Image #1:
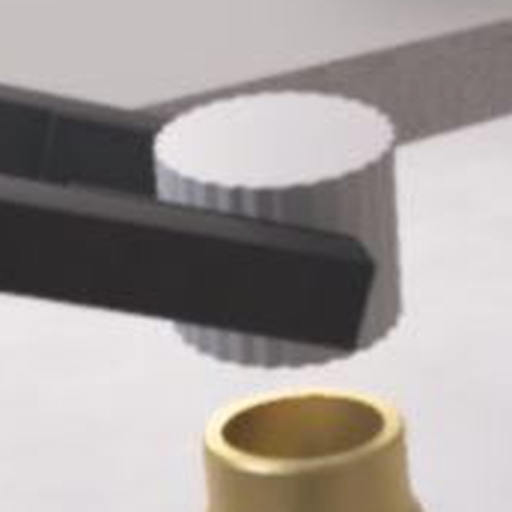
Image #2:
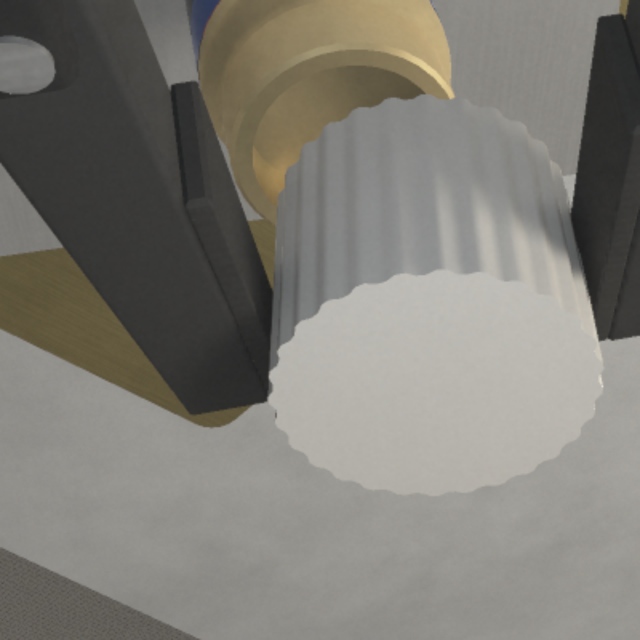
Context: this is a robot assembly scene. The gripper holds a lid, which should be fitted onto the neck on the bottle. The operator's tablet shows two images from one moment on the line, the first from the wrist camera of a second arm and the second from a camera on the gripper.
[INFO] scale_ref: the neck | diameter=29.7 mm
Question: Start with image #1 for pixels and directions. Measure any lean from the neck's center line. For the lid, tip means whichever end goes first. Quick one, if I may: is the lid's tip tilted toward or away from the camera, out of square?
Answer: Away
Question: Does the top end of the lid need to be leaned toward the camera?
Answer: No
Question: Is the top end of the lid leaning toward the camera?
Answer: Yes
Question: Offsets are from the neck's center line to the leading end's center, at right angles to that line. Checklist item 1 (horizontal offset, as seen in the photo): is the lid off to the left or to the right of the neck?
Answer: Left
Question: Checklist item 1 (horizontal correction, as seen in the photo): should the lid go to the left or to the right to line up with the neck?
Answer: Right
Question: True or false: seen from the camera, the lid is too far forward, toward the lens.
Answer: False
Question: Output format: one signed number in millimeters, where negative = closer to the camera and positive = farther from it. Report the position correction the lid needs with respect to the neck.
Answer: -6.0
